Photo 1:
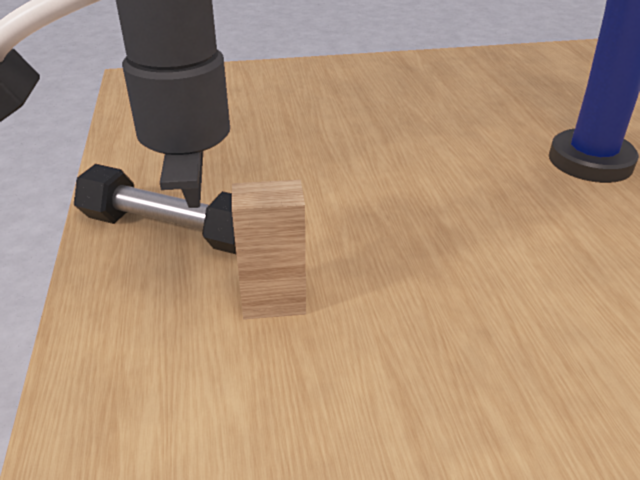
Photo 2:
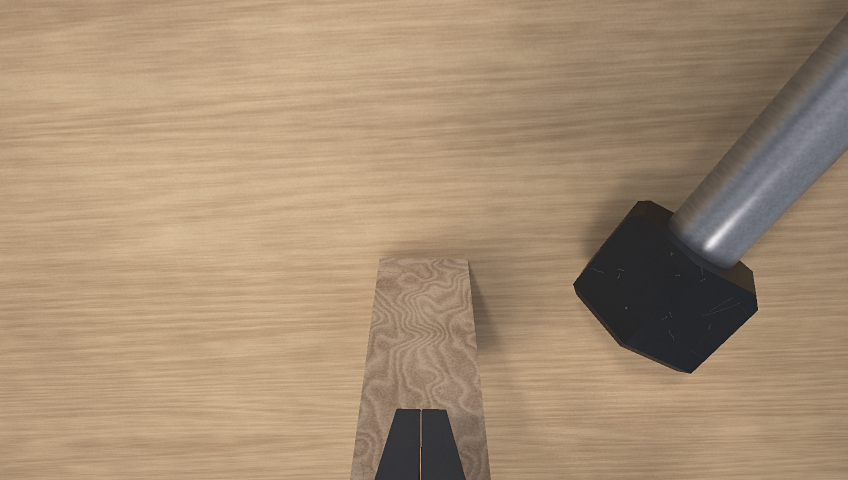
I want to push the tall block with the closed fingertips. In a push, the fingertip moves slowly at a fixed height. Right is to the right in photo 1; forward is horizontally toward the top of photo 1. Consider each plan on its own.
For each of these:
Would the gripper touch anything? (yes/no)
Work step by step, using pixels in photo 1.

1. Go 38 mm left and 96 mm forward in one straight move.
Path of the gripper's tip: [194, 204] to [167, 139]
Height above the table: 100 mm to 100 mm
Nothing is in the way.
Answer: no

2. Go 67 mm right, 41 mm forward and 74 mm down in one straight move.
Path of the gripper's tip: [194, 204] to [295, 251]
Height above the table: 100 mm to 26 mm
After 28 mm, a finger hits the tall block at [232, 189].
Answer: yes

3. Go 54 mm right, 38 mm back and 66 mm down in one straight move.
Path of the gripper's tip: [194, 204] to [272, 311]
Height above the table: 100 mm to 33 mm
After 34 mm, a finger hits the tall block at [232, 201].
Answer: yes

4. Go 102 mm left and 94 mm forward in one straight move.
Path of the gripper's tip: [194, 204] to [90, 139]
Height above the table: 100 mm to 100 mm
Nothing is in the way.
Answer: no

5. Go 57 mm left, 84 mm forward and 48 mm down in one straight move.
Path of the gripper's tip: [194, 204] to [151, 195]
Height above the table: 100 mm to 52 mm
Nothing is in the way.
Answer: no
